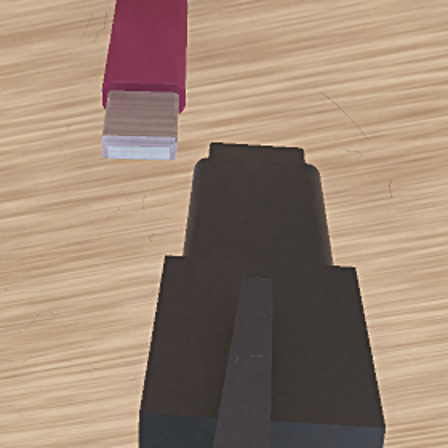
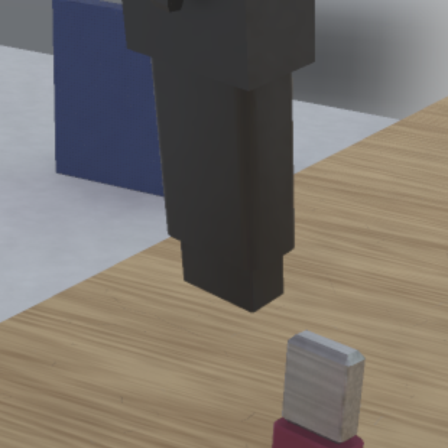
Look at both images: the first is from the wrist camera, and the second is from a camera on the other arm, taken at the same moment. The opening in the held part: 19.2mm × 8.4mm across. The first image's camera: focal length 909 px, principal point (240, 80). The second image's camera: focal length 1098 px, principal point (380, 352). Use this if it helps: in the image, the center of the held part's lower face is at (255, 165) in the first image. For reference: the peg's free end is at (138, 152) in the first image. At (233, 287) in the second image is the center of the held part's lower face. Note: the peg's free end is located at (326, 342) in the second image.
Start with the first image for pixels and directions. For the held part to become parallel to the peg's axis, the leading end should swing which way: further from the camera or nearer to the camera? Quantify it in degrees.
nearer, 12°
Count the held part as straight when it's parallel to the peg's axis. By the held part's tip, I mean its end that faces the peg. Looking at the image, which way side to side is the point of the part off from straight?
Right
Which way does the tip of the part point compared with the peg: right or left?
Right
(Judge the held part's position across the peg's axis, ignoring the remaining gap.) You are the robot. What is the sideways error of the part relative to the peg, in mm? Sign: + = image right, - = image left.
+27.4 mm
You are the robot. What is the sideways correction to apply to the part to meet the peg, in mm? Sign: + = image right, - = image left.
-27.4 mm
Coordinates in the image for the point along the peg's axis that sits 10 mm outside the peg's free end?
(136, 179)
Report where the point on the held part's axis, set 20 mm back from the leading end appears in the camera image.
(255, 208)
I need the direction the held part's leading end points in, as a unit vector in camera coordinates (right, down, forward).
[0.01, -0.37, 0.93]
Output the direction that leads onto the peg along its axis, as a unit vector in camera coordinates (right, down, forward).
[-0.04, -0.55, 0.83]
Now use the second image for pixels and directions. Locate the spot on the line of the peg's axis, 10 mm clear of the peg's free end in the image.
(330, 300)
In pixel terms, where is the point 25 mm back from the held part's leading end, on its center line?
(228, 190)
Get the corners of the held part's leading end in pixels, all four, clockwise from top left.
(182, 281), (215, 261), (285, 293), (252, 314)
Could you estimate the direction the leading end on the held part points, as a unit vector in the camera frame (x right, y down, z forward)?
[-0.03, 0.81, 0.59]
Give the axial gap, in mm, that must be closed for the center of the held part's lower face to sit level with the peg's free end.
4.7 mm
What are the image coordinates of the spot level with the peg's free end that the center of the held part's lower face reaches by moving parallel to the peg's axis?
(232, 306)
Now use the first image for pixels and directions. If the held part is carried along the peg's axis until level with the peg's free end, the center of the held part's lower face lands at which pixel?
(254, 153)
